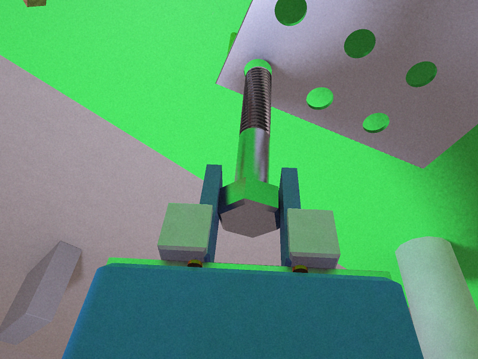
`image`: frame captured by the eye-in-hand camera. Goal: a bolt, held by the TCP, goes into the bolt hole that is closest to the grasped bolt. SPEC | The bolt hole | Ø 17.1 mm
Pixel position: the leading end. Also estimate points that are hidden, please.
[258, 77]

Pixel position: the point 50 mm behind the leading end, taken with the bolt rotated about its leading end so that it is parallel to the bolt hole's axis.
[255, 131]

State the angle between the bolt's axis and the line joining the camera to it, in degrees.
34 degrees

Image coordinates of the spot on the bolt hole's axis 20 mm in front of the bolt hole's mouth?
[256, 90]

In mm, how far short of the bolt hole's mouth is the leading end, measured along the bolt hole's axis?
8.3 mm

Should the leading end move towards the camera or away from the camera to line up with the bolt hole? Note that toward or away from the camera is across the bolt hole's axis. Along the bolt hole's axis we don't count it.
away

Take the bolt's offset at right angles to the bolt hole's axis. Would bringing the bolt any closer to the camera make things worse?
Yes

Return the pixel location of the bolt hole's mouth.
[257, 72]

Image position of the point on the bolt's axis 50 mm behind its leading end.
[254, 135]

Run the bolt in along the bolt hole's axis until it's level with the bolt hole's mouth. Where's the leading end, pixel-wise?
[258, 70]

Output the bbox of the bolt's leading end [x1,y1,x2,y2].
[246, 66, 270, 87]

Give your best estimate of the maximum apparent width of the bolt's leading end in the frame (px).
24 px

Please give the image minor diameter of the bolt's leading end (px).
21 px

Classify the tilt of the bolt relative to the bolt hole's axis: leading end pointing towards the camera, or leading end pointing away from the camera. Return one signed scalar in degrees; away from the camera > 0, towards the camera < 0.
-3
